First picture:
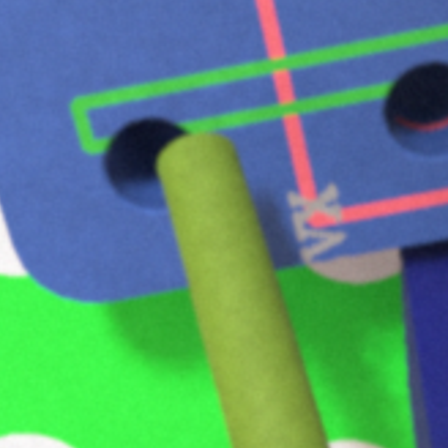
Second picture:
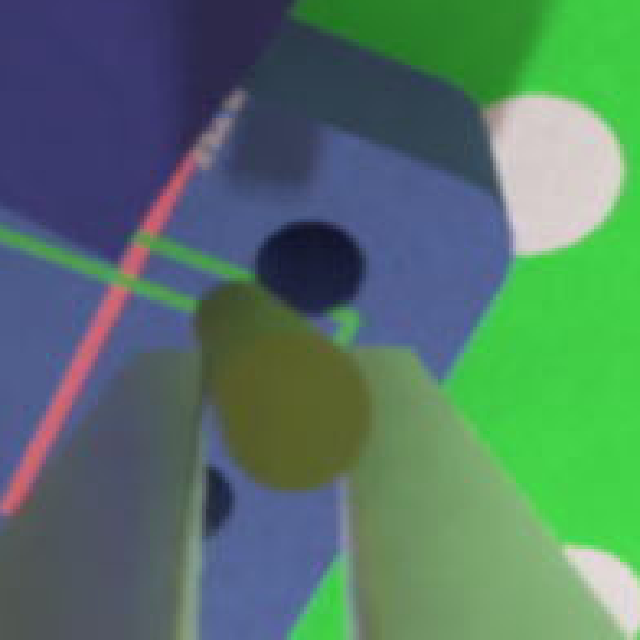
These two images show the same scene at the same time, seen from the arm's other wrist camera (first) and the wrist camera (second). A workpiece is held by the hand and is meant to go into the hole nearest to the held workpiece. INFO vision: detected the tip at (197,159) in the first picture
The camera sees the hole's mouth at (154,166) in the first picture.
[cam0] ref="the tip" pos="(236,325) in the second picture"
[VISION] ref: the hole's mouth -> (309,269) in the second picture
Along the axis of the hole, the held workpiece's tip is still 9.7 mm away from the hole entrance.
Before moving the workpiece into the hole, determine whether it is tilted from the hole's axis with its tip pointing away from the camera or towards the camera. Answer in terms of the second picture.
Away
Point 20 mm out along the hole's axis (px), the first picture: (132,232)
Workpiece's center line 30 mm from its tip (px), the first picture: (261,381)
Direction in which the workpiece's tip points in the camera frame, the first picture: [-0.28, -0.75, 0.59]
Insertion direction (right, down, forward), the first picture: [-0.02, -0.36, 0.93]
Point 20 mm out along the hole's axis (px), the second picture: (314,392)
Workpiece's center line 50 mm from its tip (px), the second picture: (268,373)
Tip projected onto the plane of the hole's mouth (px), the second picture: (238,269)
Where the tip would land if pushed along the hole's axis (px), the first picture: (204,131)
